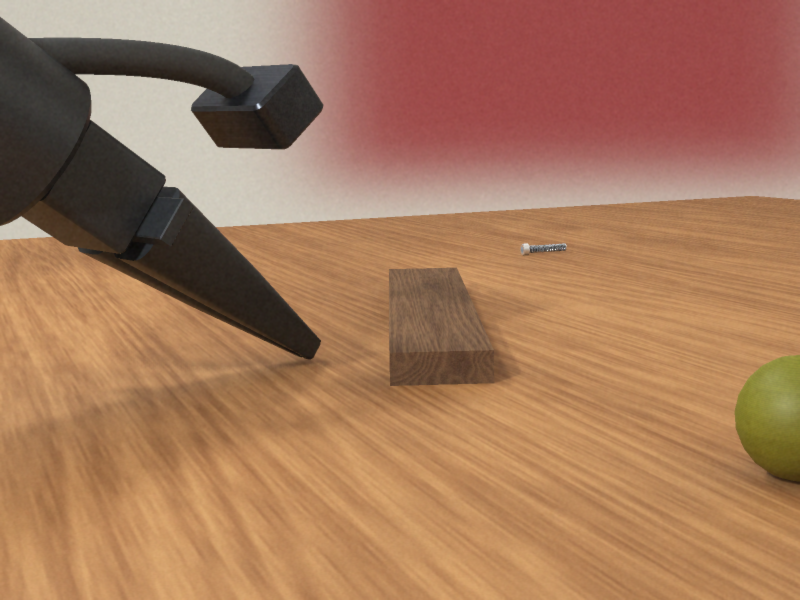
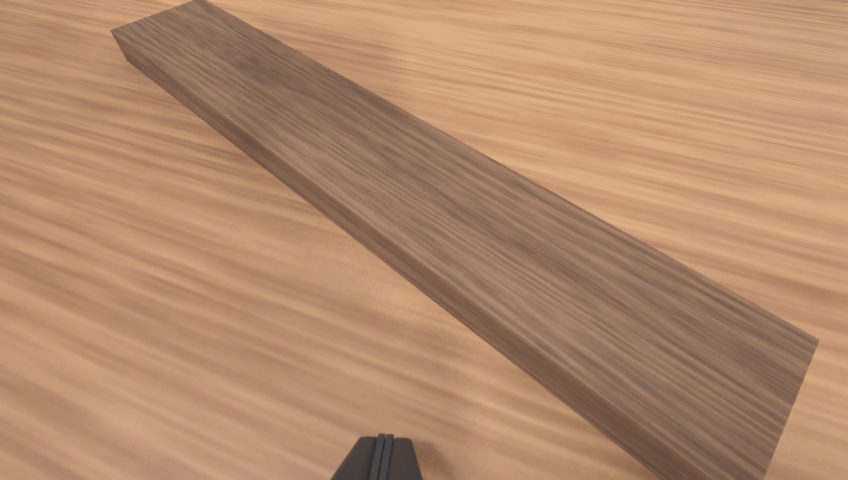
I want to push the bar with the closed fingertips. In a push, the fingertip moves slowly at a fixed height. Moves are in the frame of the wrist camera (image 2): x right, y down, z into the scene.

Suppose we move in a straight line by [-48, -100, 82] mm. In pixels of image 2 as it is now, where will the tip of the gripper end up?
[280, 96]

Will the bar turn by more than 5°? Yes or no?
Yes
